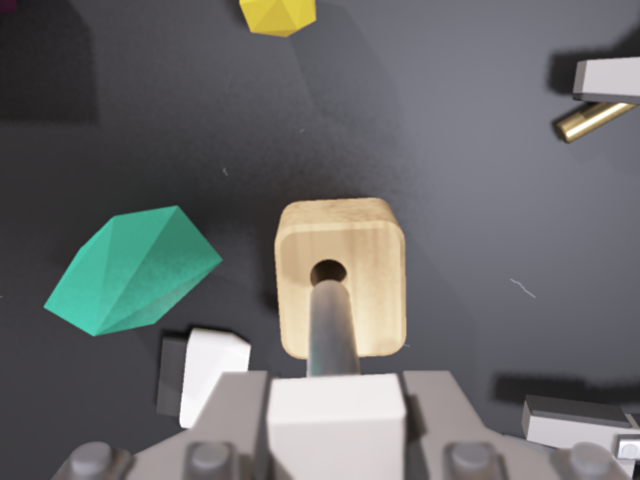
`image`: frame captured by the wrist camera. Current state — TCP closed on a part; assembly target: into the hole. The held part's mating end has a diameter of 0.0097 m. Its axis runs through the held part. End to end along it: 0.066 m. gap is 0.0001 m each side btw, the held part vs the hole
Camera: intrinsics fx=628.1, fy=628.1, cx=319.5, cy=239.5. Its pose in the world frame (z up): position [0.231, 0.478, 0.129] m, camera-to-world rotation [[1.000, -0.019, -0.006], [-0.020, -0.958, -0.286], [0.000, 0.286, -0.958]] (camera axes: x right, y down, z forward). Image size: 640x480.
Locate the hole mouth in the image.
(328, 277)
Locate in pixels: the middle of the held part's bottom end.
(329, 298)
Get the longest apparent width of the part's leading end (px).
37 px
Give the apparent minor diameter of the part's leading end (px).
34 px
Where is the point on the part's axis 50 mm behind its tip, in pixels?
(336, 413)
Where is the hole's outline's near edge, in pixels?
(328, 259)
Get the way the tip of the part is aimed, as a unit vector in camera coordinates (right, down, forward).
[-0.01, -0.28, 0.96]
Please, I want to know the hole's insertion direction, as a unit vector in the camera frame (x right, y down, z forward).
[0.00, -0.29, 0.96]
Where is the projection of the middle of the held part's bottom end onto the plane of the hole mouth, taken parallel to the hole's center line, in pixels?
(328, 277)
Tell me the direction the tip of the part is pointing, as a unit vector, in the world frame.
[-0.01, -0.01, -1.00]
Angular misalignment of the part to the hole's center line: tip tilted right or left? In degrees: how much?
0°
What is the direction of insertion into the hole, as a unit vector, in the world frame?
[0.00, 0.00, -1.00]
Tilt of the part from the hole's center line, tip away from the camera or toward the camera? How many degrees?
0°
